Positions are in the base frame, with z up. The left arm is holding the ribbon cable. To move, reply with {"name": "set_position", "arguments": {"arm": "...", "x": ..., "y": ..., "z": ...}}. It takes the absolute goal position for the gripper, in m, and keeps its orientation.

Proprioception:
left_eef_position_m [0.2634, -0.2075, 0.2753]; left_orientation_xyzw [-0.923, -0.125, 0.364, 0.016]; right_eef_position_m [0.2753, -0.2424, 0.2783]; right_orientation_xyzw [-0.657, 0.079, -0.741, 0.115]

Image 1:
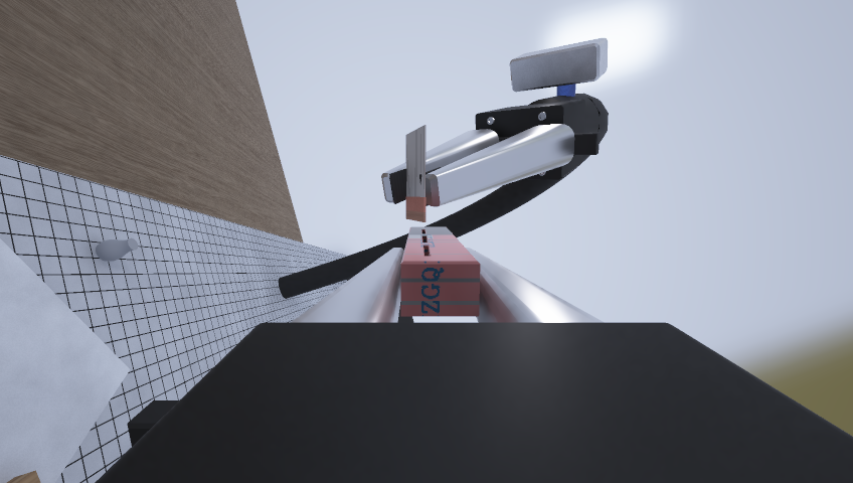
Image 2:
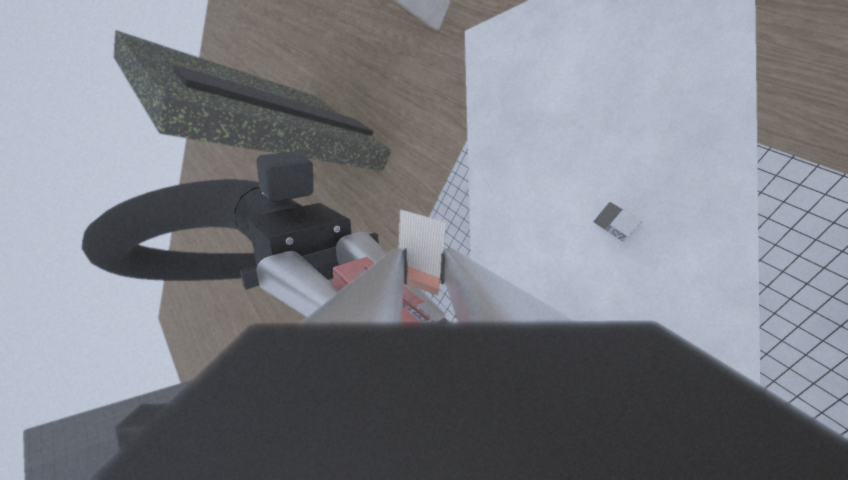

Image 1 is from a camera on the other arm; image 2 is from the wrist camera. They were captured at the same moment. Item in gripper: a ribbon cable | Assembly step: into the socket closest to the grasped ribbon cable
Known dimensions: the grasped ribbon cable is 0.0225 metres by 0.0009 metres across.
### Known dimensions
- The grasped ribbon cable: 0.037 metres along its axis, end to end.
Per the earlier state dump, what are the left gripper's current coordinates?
[0.2634, -0.2075, 0.2753]
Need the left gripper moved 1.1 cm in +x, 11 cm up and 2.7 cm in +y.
{"name": "set_position", "arguments": {"arm": "left", "x": 0.2744, "y": -0.1805, "z": 0.3853}}
